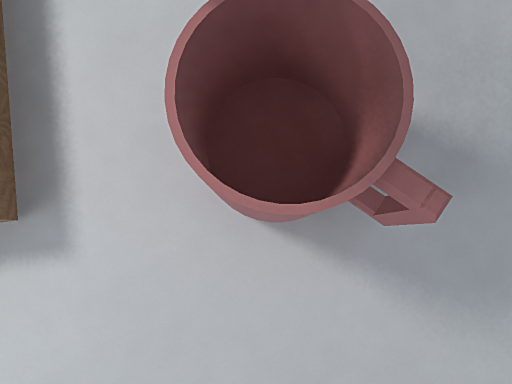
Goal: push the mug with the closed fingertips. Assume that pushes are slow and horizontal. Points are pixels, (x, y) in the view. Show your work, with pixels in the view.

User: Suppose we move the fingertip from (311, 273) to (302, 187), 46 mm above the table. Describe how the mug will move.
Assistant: Center of mass: (290, 136)
Looking along the push, its line passes 3 mm right of the center of mass.
That leaves almost no lever to turn it.
Answer: It slides along with almost no turn.
